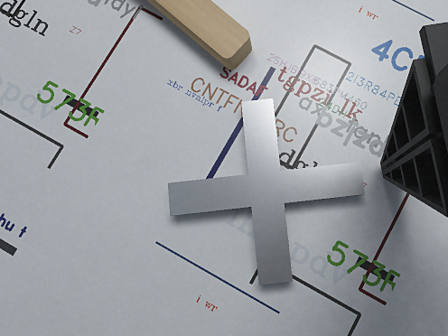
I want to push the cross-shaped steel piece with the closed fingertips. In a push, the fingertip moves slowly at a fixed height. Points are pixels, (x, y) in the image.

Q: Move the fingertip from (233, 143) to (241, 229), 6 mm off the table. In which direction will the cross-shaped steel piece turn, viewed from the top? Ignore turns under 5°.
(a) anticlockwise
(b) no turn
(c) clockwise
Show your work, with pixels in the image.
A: In the image, it goes mostly down.
The center of mass is at (266, 189).
The push's line passes left of the center of mass.
Pushing down, left of the center of mass, turns it counterclockwise.
Answer: a
